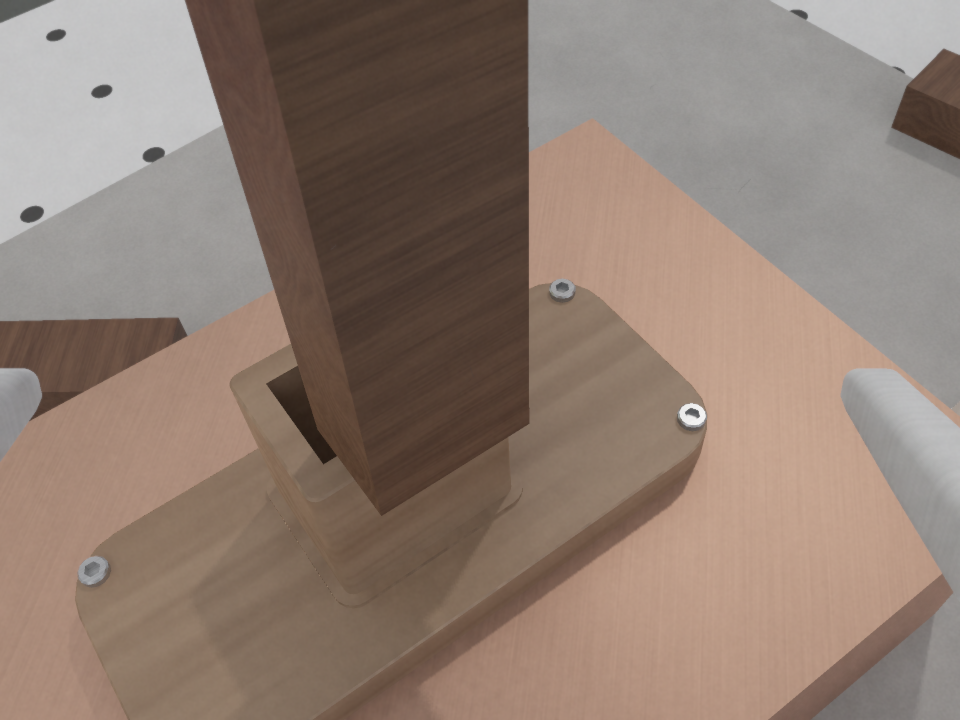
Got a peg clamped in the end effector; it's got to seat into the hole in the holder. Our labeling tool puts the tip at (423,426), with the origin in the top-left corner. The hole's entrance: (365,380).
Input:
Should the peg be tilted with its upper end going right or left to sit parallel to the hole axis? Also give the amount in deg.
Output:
left, 1°

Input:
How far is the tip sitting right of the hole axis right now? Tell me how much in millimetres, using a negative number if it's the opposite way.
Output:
6.7

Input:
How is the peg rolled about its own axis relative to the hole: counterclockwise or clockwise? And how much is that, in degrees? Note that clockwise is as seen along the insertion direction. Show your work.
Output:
Across its tip, its midline runs from (348,471) to (493,384)
Matched to the hole, that would run from (348,471) to (493,384)
So it's rolled about 0°
Answer: 0°

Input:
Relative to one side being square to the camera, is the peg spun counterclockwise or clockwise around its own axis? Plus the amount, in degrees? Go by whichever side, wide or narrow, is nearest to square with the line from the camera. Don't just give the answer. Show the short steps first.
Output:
Across its tip, its midline runs from (348,471) to (493,384)
Square to the camera, that would run from (336,440) to (508,413)
So it's rolled about 26° counterclockwise
Answer: counterclockwise, 26°

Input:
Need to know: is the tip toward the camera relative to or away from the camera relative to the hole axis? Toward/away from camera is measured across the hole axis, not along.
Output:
toward

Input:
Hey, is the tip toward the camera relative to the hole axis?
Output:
yes

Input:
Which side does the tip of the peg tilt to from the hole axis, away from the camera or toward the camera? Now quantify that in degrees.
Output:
toward, 2°

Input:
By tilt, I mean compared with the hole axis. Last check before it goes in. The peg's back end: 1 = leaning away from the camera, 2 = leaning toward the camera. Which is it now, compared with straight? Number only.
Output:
1
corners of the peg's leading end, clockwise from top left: (317,429), (459,347), (529,423), (381,516)
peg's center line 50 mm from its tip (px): (380,155)
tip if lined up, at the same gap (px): (362,369)
